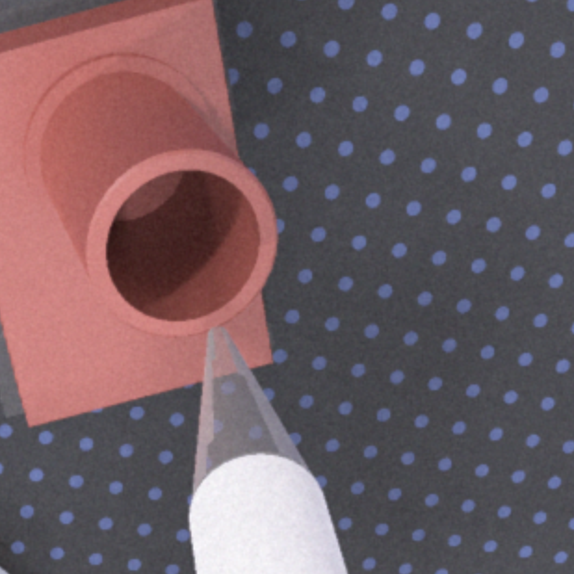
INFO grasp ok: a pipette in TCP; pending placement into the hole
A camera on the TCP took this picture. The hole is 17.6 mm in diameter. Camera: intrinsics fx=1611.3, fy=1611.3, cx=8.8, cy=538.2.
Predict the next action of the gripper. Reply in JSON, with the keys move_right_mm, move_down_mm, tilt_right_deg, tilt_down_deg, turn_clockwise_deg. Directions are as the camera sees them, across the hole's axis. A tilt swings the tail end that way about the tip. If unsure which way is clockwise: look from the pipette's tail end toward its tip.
{"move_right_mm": -0.3, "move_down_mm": -4.1, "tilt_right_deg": 8, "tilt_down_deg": -1, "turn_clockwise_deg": 0}
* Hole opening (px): (183, 247)
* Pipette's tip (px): (218, 335)
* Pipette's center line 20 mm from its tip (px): (235, 414)
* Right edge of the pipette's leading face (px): (228, 336)
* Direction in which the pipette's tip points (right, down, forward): [0.03, -0.48, 0.88]
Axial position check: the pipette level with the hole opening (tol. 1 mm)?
No
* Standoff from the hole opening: 17 mm
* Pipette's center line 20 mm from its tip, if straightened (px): (266, 412)
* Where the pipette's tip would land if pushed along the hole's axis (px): (183, 282)
